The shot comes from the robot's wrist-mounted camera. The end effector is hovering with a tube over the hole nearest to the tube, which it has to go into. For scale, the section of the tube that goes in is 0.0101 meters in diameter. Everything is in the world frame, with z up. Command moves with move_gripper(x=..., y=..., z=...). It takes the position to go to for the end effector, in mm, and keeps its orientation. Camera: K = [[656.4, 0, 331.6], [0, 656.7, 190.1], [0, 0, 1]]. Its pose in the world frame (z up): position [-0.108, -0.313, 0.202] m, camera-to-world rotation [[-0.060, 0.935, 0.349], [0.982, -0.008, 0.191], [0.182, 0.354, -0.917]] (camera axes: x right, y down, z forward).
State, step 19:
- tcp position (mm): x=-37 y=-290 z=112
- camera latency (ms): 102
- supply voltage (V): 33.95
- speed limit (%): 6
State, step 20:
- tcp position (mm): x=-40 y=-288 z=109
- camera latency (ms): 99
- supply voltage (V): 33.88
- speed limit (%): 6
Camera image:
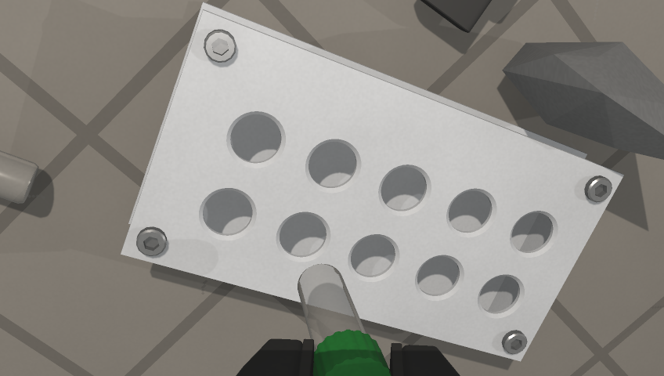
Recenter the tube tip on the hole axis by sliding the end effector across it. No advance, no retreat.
move_gripper(x=-44, y=-290, z=109)
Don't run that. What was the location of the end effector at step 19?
x=-37 y=-290 z=112
